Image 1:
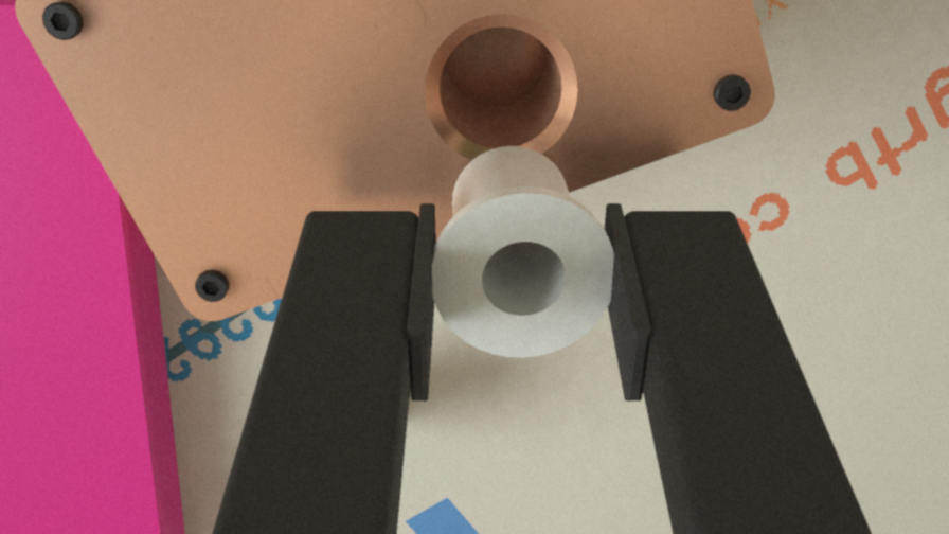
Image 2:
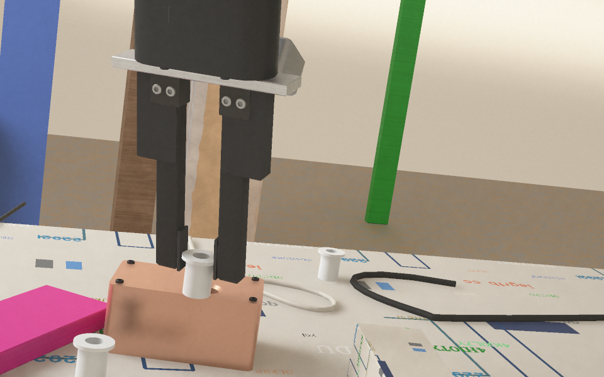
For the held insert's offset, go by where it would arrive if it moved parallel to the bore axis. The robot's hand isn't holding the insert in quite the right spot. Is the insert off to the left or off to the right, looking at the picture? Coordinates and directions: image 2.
It's off to the left.
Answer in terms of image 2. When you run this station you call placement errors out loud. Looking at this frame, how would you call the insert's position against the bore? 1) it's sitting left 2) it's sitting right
1
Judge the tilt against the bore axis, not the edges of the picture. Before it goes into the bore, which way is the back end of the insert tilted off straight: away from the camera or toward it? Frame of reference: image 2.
The back end is tilted 4° toward the camera.
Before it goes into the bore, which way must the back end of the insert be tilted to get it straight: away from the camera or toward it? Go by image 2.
The back end must be tilted 4° away from the camera.
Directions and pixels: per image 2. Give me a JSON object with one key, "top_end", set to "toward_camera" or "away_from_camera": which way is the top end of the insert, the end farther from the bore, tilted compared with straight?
{"top_end": "toward_camera"}
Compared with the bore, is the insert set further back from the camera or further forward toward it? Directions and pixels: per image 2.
Further forward
